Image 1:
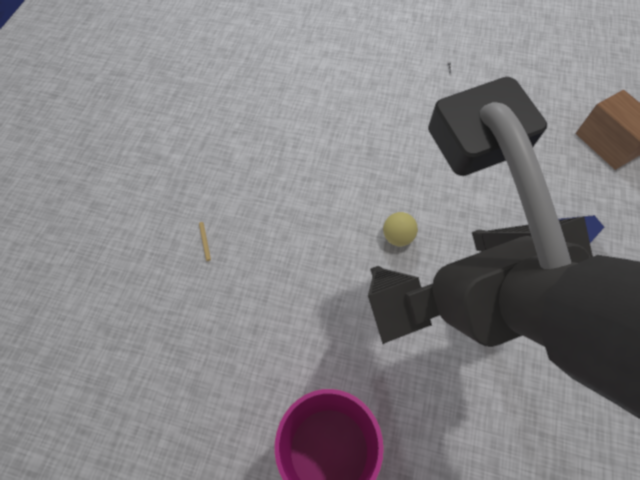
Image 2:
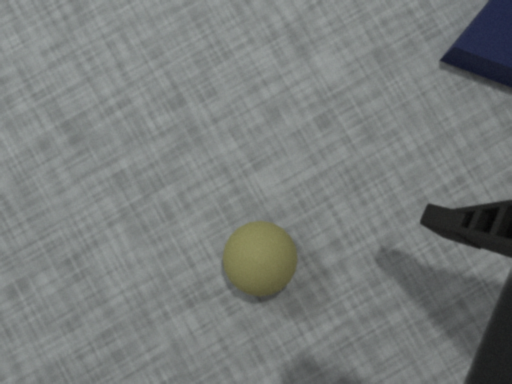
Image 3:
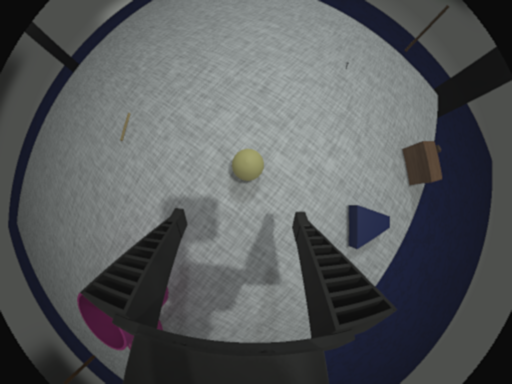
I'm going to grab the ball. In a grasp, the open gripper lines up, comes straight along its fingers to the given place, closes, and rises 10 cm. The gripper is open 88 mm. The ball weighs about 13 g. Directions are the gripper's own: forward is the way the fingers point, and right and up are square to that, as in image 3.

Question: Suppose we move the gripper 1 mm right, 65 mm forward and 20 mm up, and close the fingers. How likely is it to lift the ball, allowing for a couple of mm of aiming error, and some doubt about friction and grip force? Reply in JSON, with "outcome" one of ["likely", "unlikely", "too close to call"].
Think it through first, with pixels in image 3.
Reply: Open fingertips: [203, 163] and [285, 165]
Their height above the table: 20 mm
Way in: clear.
The fingers overlap it by 15 mm from their tips.
Width at the pads: 33 mm
Once gripped, the pads press on it about 10° from head-on.
Weight: about 13 g
Center of mass: [247, 164]
The pads can hold that.
Answer: {"outcome": "likely"}

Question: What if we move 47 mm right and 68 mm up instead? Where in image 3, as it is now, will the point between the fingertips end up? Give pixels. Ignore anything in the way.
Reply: [311, 135]

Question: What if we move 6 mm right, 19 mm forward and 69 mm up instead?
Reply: [247, 125]
